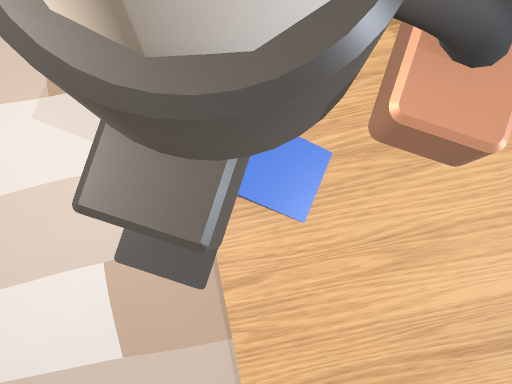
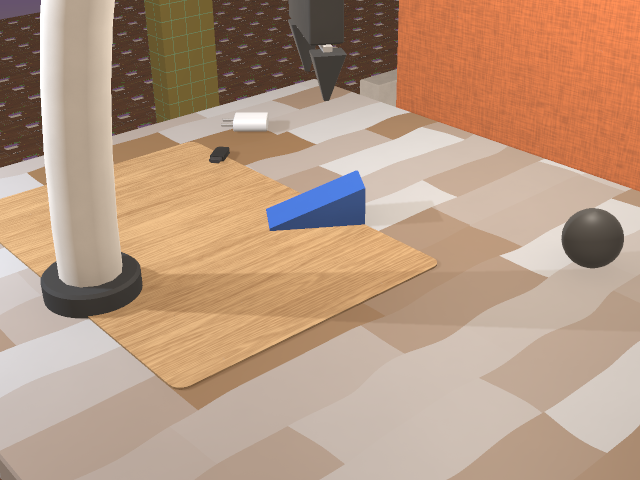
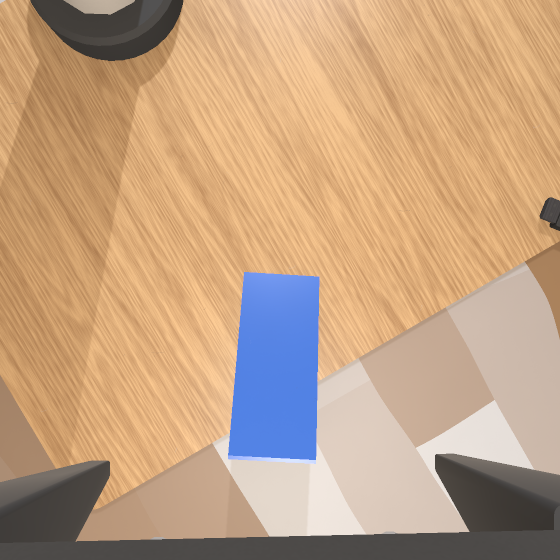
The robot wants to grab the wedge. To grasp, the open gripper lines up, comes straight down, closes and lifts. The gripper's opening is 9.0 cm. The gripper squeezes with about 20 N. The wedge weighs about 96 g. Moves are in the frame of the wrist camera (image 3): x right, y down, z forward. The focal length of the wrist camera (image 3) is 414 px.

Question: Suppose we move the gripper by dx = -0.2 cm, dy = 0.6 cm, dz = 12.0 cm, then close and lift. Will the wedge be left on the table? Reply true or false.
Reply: true
